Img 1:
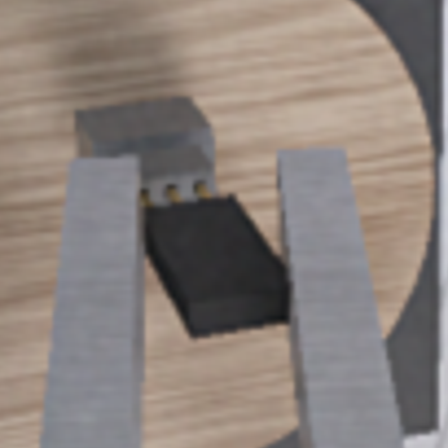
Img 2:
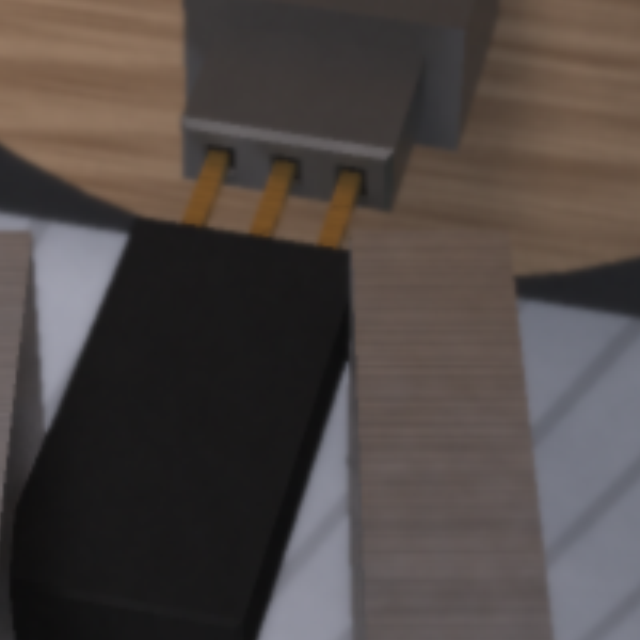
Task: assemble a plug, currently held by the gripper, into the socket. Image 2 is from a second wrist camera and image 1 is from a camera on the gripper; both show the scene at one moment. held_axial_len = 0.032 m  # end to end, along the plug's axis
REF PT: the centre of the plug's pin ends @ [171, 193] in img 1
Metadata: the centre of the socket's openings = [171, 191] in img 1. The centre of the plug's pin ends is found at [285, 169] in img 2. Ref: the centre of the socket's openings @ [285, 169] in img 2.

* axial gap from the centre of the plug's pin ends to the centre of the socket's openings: 0.2 mm
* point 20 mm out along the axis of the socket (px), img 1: [214, 260]
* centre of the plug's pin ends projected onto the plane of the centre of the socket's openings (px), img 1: [171, 192]
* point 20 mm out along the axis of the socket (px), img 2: [185, 439]
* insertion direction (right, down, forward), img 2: [0.24, -0.71, 0.67]
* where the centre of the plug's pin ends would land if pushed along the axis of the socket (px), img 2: [286, 167]
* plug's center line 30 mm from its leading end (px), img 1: [239, 303]

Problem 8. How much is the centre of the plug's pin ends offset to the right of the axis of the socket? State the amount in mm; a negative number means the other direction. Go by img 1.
0.0
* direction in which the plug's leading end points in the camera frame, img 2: [0.24, -0.71, 0.67]
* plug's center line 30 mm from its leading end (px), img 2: [129, 596]

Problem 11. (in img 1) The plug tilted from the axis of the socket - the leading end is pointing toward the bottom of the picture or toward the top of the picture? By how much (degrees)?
0°
